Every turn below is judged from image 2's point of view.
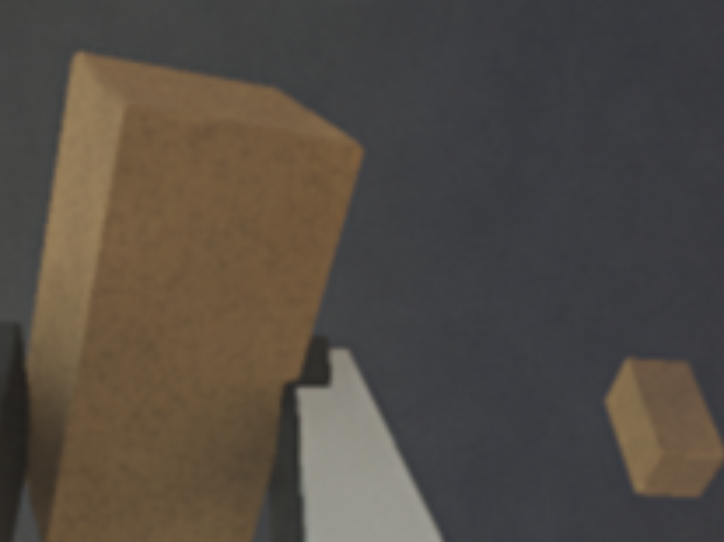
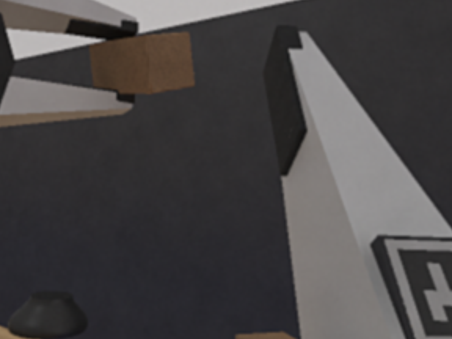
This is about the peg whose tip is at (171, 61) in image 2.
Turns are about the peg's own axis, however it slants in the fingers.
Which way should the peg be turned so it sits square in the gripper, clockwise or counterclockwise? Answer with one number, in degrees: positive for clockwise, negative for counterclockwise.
18
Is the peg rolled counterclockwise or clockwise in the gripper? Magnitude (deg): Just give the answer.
18° counterclockwise
